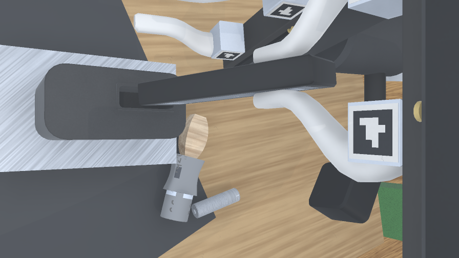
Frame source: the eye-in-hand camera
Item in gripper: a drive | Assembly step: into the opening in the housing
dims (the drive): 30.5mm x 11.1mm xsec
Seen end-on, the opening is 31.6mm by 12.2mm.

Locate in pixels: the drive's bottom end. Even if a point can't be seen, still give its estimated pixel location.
(158, 94)
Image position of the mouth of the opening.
(147, 97)
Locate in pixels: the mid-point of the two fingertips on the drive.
(260, 79)
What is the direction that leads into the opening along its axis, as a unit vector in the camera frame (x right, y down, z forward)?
[-0.54, 0.03, 0.84]
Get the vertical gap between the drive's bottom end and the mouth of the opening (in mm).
17
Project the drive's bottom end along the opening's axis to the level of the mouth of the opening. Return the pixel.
(147, 98)
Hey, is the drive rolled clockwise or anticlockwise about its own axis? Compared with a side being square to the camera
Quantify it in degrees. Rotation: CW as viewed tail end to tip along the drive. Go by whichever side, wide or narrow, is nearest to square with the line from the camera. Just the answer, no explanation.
6° clockwise
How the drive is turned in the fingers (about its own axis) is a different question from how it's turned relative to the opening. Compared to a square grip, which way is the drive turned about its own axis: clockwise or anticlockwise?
Anticlockwise
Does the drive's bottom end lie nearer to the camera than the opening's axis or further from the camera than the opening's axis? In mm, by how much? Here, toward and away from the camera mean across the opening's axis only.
0 mm
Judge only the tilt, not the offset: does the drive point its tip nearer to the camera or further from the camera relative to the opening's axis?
Nearer
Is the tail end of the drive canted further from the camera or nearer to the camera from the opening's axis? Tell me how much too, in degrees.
24° further
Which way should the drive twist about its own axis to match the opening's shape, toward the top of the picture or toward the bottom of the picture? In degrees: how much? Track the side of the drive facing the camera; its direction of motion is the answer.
5° up
